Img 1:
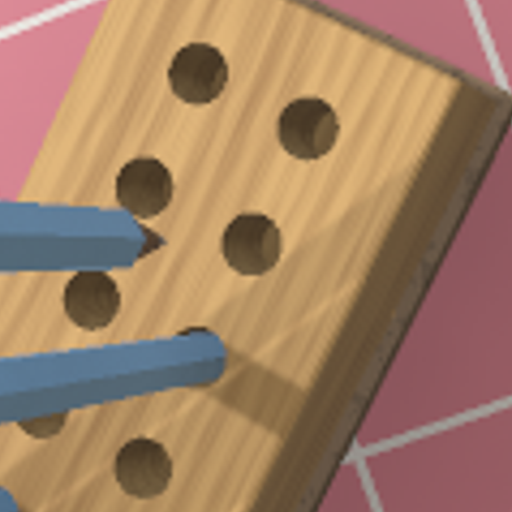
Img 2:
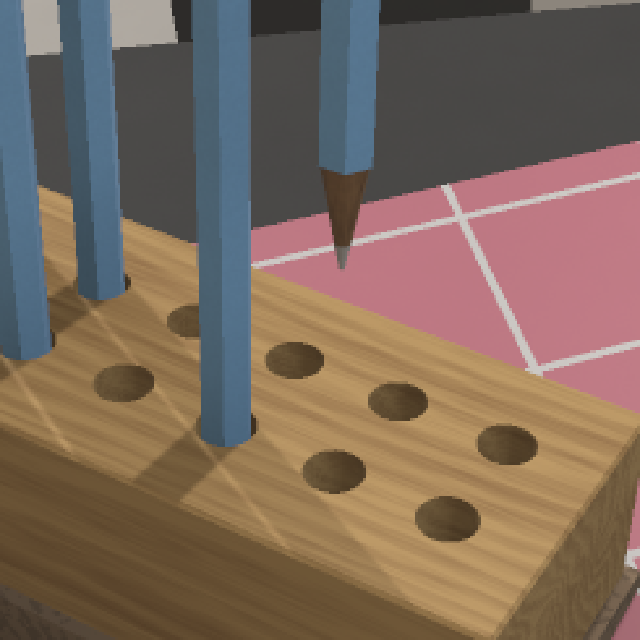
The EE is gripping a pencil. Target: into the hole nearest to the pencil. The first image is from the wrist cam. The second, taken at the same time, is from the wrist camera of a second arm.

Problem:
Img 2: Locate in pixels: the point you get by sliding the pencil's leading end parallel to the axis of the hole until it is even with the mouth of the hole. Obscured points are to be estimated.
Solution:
[334, 468]
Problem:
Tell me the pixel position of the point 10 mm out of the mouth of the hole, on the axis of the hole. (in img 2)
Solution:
[336, 420]
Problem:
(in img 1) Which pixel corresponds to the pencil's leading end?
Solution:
[164, 241]
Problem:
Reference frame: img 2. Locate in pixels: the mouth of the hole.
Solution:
[334, 471]
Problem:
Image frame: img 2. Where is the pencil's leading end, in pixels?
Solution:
[341, 268]
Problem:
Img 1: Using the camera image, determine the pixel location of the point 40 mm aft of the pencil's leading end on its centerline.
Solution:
[37, 238]
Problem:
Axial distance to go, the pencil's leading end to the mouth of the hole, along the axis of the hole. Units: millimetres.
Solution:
36.7 mm
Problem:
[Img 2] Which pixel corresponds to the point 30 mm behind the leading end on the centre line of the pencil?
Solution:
[348, 76]
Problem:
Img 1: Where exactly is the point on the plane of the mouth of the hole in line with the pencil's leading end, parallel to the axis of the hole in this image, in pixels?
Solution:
[247, 244]
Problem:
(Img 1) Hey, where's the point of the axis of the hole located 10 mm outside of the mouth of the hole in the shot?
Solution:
[231, 243]
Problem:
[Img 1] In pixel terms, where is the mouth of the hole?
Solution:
[251, 244]
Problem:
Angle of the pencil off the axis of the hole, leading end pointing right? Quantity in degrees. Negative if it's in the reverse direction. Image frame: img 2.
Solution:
0
